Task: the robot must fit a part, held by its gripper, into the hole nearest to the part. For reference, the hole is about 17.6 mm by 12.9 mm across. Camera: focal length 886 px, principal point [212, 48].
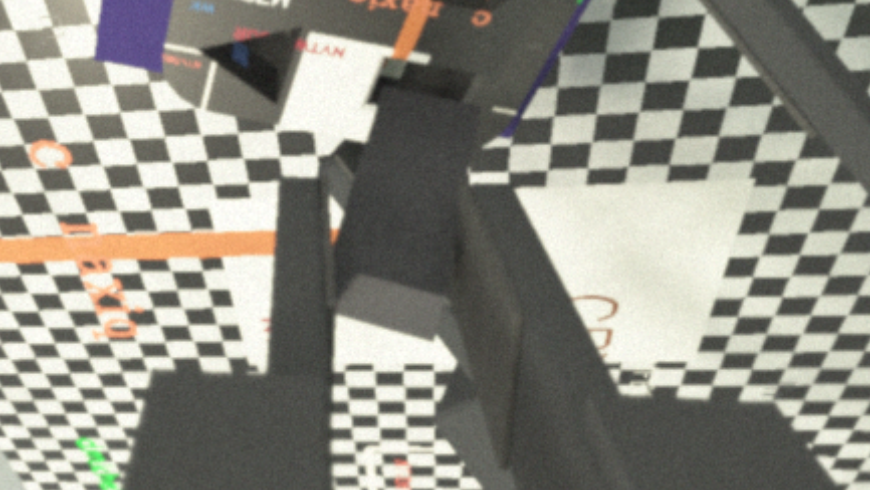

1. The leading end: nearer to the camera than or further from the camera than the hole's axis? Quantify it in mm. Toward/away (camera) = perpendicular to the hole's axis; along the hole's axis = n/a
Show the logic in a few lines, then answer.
Leading end at [428, 120], hole at [420, 92]
Gap along the axis ≈ 9.1 mm
Pushed straight in, it lands at [423, 86]
Its miss has a component of 5.7 px nearer to the camera
Scale that way ≈ 3.83 px/mm
Offset = 5.7 / 3.83 = 1.5 mm
Answer: Nearer, 1.5 mm
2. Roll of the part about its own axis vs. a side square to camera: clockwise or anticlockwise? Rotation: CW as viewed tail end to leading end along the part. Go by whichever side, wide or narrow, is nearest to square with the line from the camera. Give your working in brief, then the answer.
Across its leading end, its midline runs from [380, 110] to [476, 130]
Square to the camera, that would run from [381, 108] to [476, 133]
So it's rolled about 4° anticlockwise
Answer: Anticlockwise
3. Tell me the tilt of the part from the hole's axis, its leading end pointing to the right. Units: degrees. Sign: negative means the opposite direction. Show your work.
Leading end at [428, 120]
30 mm back along its center line: [394, 251]
If it were straight, that would be at [446, 256]
The difference has a component of 51.2 px to the left
At about 6.49 px/mm, that's 51.2 / 6.49 = 7.9 mm
Its tail end leans asin(7.9 / 30) = 15° that way, so its leading end points to the right
Answer: 15
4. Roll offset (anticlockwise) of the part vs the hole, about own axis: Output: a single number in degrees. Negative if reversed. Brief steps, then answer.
Across its leading end, its midline runs from [380, 110] to [476, 130]
Matched to the hole, that would run from [382, 103] to [473, 138]
So it's rolled about 13° anticlockwise
Answer: 13
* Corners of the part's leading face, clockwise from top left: [383, 85], [481, 106], [471, 154], [378, 133]
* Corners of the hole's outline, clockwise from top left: [385, 59], [477, 77], [453, 124], [365, 107]
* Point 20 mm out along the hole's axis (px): [430, 171]
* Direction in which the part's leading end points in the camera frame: [0.34, -0.64, 0.69]
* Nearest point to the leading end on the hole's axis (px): [424, 126]
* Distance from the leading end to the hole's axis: 1.7 mm
